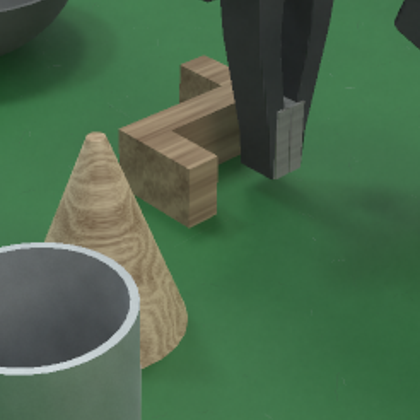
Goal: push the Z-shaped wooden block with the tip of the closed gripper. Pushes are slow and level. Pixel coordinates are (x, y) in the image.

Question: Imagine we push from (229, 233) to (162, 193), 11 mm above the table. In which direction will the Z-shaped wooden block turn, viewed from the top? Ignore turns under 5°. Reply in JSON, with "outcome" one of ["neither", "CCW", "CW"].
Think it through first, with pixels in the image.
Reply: In the image, it goes mostly left.
The center of mass is at (197, 135). Projected to the push's height, it's at (196, 144).
The push's line passes below the center of mass.
Pushing left, below the center of mass, turns it clockwise.
Answer: {"outcome": "CW"}
